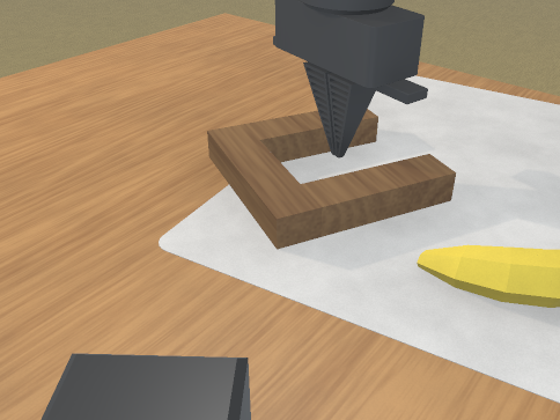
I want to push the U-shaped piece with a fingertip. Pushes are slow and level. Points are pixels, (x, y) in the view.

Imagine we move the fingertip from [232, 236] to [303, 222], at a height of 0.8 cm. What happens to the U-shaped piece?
It slides, and turns counterclockwise by about 10° (seen from above).
